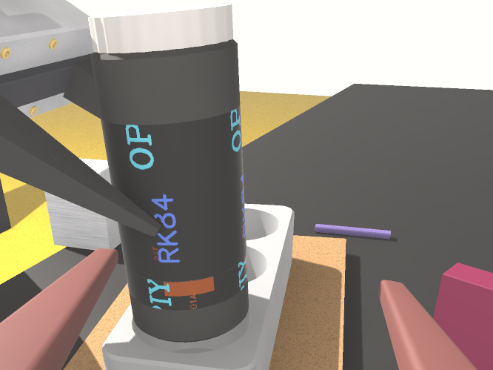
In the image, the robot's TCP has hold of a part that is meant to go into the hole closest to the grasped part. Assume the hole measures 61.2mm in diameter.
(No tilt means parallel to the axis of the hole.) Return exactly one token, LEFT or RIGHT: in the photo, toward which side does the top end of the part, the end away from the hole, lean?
LEFT

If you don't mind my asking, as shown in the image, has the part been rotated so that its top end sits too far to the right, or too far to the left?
Its top end sits 3° too far to the left.

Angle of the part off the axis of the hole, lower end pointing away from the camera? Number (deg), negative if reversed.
-1
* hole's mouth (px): (191, 318)
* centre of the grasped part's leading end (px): (191, 311)
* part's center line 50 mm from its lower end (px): (181, 220)
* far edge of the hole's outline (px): (189, 289)
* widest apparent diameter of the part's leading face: 108 px
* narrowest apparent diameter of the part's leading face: 55 px
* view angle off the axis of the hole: 58 deg
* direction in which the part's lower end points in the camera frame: [0.08, 0.87, 0.48]
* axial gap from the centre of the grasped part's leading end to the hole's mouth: 3.1 mm
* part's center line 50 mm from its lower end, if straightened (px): (186, 220)
